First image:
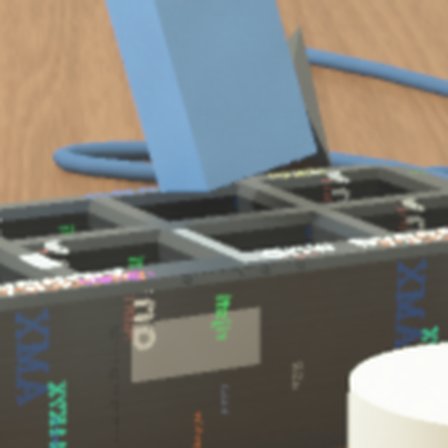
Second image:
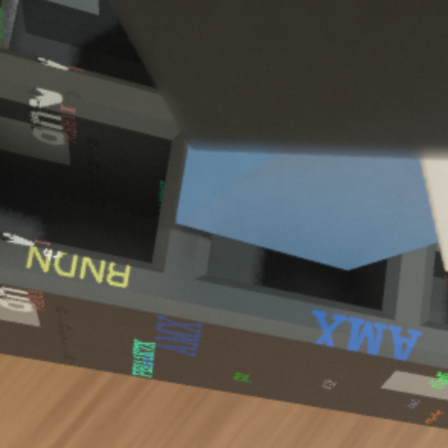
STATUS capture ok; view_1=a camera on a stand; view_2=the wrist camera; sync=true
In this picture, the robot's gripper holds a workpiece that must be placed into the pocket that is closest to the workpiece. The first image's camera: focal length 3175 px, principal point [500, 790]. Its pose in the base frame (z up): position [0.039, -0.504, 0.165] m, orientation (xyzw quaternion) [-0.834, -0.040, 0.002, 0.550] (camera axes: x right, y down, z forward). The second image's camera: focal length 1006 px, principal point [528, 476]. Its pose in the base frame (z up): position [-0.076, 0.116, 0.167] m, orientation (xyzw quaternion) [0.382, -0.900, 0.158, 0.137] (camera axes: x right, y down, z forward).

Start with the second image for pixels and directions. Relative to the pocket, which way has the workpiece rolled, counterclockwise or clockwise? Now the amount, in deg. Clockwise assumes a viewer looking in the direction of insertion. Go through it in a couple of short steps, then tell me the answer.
Across its tip, its midline runs from [186, 156] to [357, 209]
Matched to the pocket, that would run from [186, 155] to [357, 210]
So it's rolled about 1° counterclockwise
So: 1 degree counterclockwise
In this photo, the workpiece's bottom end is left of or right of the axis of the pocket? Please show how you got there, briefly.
Tip at [275, 183], pocket at [306, 228]
Gap along the axis ≈ 5.3 mm
Pushed straight in, it lands at [270, 201]
Its miss has a component of 43.3 px left
Scale that way ≈ 7.55 px/mm
Offset = 43.3 / 7.55 = 5.7 mm
So: left
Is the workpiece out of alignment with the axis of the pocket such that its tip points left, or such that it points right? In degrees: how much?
14 degrees left
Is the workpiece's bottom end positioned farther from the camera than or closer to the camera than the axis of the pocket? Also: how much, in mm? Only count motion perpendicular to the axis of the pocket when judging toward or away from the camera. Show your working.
The second image: tip at [275, 183], pocket at [306, 228]
The first image: tip at [238, 172], pocket at [205, 201]
Let g be the gap along the axis, d the offset away from the second image's camera, and s the offset to the right in the second image
s ≈ -5.7 mm
In the second image it looks 3.7 mm out along the axis: 0.43 g + 0.9 d + 0.04 s = 3.7
In the first image it looks 5.2 mm out along the axis: 0.97 g - 0.21 d - 0.08 s = 5.2
Solving: g = 5.3 mm, d = 1.8 mm
So: 1.8 mm farther
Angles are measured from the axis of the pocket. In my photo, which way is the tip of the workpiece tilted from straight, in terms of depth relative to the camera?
Away from the camera
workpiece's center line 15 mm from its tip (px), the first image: [215, 90]
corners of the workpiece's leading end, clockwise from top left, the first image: [161, 192], [267, 154], [317, 152], [208, 192]
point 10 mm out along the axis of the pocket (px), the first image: [205, 146]
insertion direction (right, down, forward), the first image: [-0.04, 0.92, 0.40]
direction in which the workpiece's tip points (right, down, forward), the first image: [0.25, 0.91, 0.34]
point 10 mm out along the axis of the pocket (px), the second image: [319, 197]
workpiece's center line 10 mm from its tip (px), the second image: [300, 168]
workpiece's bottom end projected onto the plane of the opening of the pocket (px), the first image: [238, 202]
